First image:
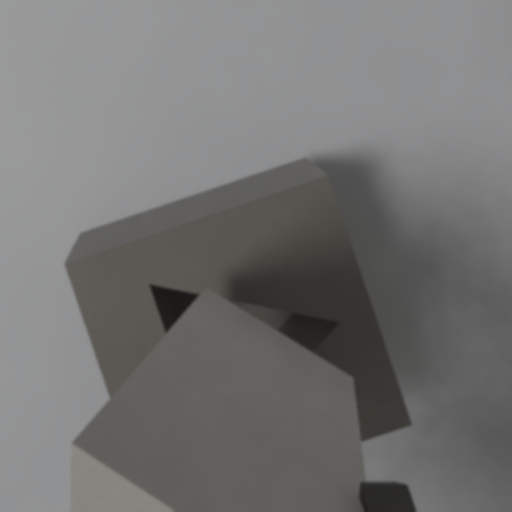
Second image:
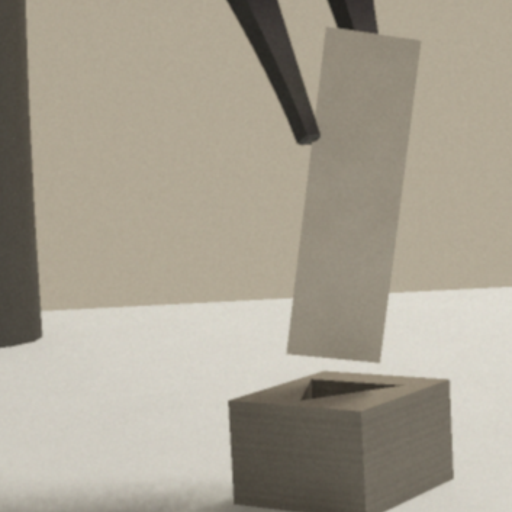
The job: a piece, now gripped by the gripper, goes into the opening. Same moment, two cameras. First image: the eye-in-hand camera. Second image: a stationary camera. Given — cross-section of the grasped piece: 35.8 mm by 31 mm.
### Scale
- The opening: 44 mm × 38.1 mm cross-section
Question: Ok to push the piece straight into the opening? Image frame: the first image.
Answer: Not yet. Tilt the piece's tail end 6.8° right and 7.1° to the far side, pivoting on its tip. Twist it 18.6° counterclockwise, as seen from its tail end. Shift the piece 0.0038 m left. Then slide it straight in.
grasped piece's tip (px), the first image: (254, 373)
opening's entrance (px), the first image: (233, 357)
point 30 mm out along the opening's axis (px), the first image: (241, 402)
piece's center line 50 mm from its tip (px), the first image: (234, 437)
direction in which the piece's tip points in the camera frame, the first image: [0.14, 0.09, 0.99]
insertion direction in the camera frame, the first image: [0.00, -0.01, 1.00]
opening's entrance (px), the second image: (338, 388)
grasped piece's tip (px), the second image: (330, 354)
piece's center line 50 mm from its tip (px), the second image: (346, 224)
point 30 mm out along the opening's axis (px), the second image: (334, 310)
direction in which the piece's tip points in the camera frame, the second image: [-0.13, 0.99, 0.08]
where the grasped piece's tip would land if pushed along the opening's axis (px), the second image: (332, 389)
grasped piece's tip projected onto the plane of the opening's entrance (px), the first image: (249, 355)

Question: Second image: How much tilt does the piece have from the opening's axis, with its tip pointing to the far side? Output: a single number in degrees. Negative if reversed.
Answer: -0.4
